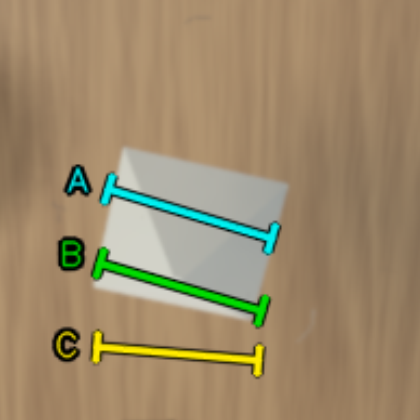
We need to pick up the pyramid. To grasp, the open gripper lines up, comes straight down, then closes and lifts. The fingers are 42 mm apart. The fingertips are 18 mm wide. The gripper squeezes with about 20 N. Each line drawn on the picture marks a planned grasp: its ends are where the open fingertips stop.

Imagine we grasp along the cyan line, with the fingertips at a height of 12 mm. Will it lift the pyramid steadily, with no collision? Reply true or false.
false
